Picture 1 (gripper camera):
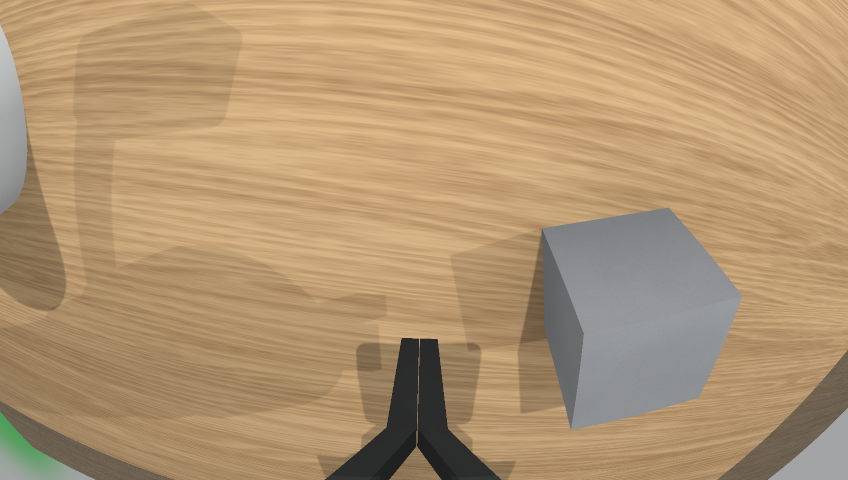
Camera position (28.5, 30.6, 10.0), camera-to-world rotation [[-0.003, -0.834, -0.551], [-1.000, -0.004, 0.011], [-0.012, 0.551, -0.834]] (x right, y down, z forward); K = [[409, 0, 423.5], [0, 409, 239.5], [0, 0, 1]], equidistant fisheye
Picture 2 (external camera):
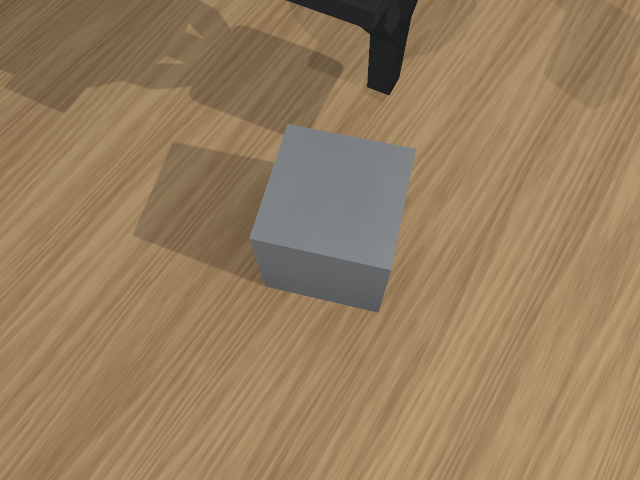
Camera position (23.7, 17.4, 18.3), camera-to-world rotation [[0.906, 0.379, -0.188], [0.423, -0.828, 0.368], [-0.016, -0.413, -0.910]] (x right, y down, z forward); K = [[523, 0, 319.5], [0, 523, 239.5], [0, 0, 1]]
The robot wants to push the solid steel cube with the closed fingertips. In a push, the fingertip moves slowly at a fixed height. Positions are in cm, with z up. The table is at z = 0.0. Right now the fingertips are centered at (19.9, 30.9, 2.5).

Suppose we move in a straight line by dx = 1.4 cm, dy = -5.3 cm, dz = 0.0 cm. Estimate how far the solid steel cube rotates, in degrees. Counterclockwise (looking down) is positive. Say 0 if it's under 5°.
-21

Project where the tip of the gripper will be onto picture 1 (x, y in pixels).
(615, 308)

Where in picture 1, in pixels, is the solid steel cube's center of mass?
(627, 316)

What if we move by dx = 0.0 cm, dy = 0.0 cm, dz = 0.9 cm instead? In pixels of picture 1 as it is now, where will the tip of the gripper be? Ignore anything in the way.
(418, 373)

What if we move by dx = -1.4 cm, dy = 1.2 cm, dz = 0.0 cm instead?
(379, 380)
